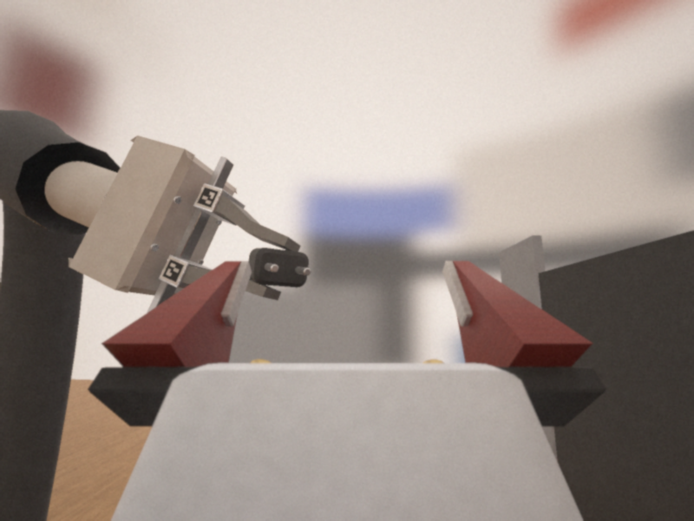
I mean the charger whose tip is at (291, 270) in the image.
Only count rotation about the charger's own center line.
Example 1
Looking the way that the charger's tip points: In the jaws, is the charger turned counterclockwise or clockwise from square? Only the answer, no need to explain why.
clockwise
